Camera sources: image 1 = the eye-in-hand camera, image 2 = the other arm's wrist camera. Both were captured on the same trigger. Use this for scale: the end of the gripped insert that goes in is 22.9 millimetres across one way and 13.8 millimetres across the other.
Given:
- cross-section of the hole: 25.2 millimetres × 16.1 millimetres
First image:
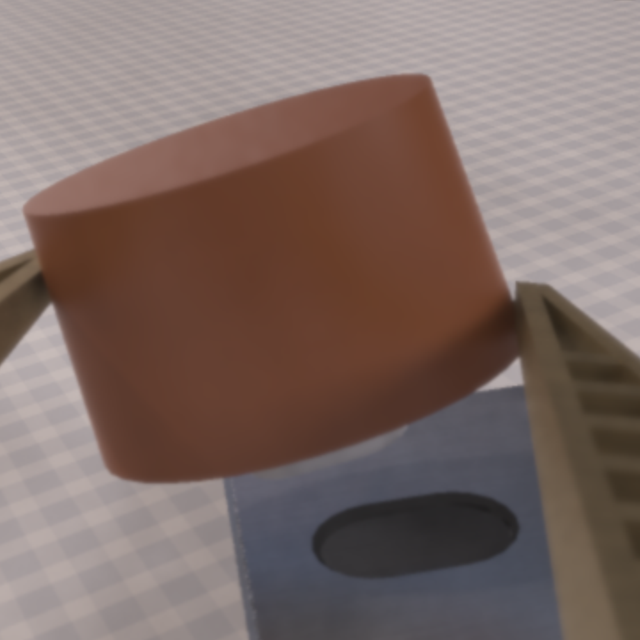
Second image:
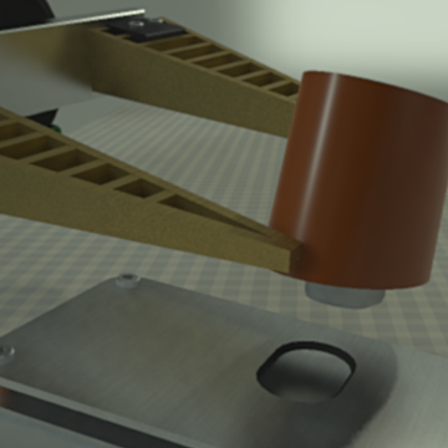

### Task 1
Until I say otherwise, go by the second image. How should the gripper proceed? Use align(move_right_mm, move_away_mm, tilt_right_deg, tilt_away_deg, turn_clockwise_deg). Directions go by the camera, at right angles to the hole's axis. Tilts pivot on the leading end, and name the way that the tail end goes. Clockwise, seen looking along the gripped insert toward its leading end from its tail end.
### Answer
align(-5.4, -8.8, -3, -11, -7)
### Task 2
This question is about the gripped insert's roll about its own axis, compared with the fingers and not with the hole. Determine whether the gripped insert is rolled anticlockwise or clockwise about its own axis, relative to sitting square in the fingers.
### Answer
Anticlockwise
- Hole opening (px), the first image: (414, 532)
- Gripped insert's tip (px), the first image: (327, 440)
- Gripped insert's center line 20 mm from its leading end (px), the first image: (279, 303)
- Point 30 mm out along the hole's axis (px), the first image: (396, 318)
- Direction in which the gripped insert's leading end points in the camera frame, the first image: [0.30, 0.90, 0.30]
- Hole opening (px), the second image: (307, 369)
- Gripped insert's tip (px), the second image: (344, 297)
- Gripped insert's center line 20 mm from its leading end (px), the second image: (363, 203)
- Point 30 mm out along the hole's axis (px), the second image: (327, 232)
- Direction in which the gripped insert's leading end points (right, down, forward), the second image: [-0.19, 0.95, 0.26]
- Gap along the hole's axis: 14 mm
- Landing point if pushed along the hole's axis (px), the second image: (335, 354)
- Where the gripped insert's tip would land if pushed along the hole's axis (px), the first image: (336, 533)
